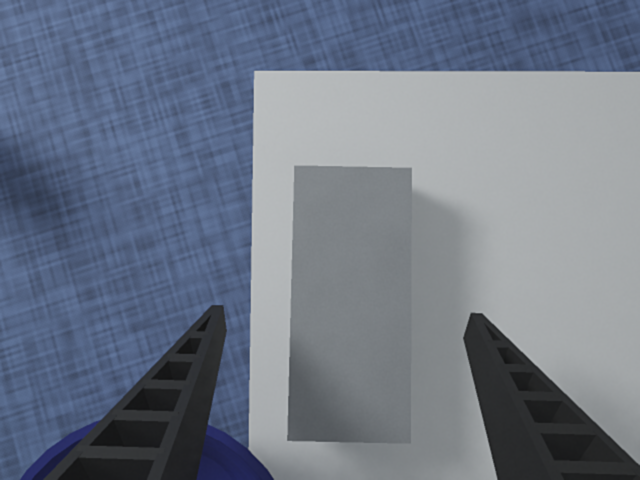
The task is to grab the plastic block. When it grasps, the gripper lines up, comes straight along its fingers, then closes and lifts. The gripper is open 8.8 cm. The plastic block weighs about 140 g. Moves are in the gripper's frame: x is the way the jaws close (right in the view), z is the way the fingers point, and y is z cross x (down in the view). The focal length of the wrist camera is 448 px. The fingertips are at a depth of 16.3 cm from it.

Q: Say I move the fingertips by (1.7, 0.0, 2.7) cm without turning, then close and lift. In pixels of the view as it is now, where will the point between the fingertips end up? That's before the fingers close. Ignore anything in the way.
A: (384, 275)

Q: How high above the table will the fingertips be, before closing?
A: 2.4 cm

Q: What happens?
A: It's held firmly, and lifts cleanly.
